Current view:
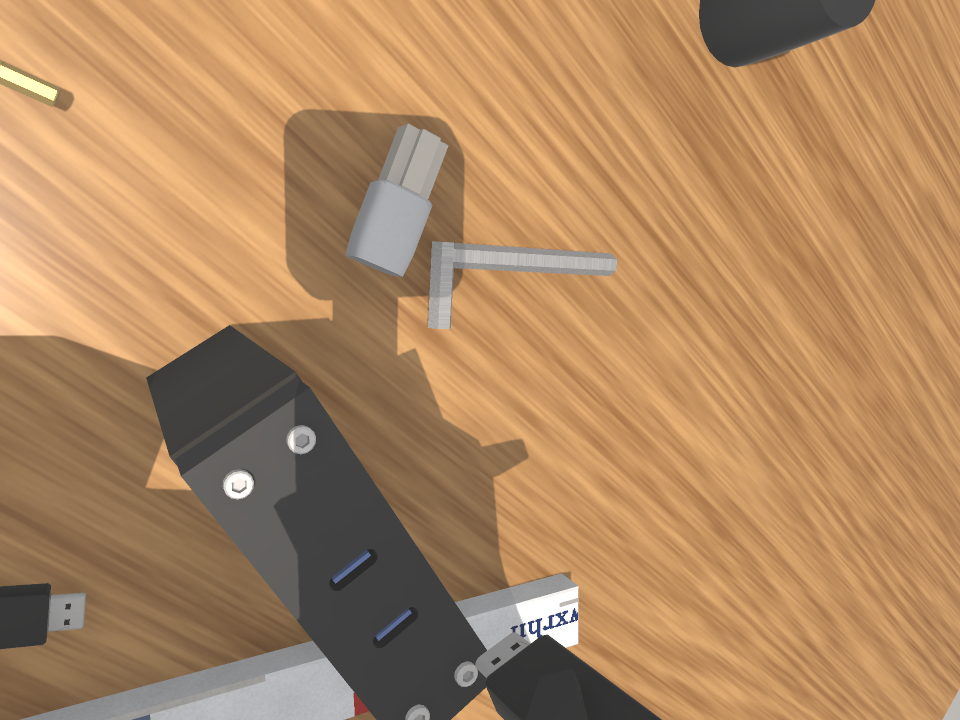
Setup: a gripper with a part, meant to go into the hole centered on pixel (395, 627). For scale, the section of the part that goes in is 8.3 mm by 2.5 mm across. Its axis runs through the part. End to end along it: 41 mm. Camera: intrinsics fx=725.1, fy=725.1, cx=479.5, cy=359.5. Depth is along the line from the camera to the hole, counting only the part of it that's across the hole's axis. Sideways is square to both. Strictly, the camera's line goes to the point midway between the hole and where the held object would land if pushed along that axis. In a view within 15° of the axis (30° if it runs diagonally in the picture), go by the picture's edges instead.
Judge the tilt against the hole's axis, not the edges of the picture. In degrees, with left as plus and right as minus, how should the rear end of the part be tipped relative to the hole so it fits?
+4°

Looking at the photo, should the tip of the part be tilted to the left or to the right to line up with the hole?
To the right.

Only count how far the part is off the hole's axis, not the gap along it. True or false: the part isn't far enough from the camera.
False

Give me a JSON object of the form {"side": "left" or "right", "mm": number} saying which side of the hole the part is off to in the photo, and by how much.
{"side": "right", "mm": 9.4}

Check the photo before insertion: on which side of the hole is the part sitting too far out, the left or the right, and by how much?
The right, 9.4 mm

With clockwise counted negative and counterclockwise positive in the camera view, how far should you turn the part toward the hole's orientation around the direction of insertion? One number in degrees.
+10°
